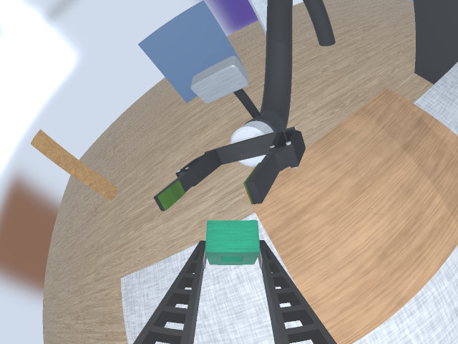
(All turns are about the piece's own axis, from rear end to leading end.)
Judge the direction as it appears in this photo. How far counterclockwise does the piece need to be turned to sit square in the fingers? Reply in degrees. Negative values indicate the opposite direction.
0
